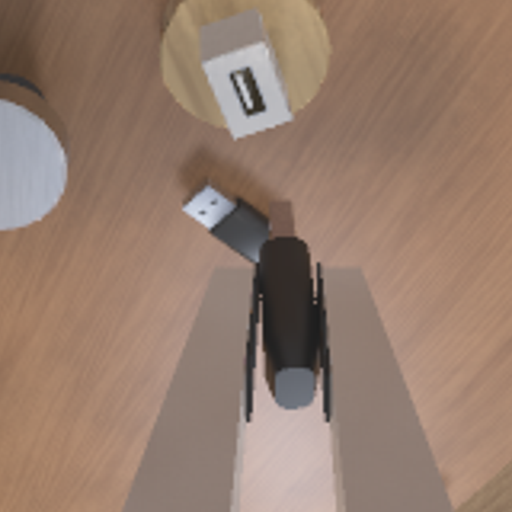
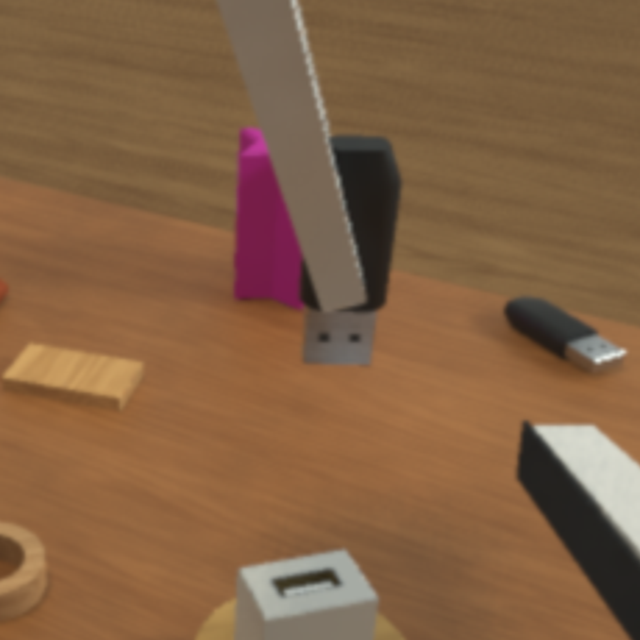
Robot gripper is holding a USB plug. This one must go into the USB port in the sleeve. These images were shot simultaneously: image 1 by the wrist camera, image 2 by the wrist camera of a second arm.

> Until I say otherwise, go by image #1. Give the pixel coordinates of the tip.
(280, 224)
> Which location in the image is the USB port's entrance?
(248, 92)
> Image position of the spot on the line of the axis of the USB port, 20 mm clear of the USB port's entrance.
(254, 136)
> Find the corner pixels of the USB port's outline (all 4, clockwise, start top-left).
(228, 73), (249, 66), (266, 110), (246, 116)
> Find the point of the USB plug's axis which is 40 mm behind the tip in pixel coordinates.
(294, 384)
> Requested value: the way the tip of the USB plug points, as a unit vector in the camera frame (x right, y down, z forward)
[-0.06, -0.63, 0.77]
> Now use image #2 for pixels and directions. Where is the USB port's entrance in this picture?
(306, 582)
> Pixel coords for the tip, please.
(335, 358)
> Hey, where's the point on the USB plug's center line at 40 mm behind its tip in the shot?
(358, 148)
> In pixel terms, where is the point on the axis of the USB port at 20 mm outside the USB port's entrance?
(314, 499)
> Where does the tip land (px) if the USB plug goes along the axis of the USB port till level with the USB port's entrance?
(316, 573)
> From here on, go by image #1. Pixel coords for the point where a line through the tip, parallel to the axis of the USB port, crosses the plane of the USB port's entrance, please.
(260, 98)
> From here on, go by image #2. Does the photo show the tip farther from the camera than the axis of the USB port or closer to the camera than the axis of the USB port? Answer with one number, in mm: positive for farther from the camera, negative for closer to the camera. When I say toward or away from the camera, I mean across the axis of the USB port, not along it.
3
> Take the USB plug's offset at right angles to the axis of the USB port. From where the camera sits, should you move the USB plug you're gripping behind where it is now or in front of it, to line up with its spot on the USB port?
In front
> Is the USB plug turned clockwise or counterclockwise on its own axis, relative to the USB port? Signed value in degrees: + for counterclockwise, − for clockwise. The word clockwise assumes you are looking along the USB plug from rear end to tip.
-17
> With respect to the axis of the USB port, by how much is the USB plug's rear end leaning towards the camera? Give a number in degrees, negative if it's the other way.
2
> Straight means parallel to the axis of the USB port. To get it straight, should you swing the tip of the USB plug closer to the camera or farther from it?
closer
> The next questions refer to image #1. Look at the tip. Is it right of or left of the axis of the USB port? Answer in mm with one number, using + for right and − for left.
3
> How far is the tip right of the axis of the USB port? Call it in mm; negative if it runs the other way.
3
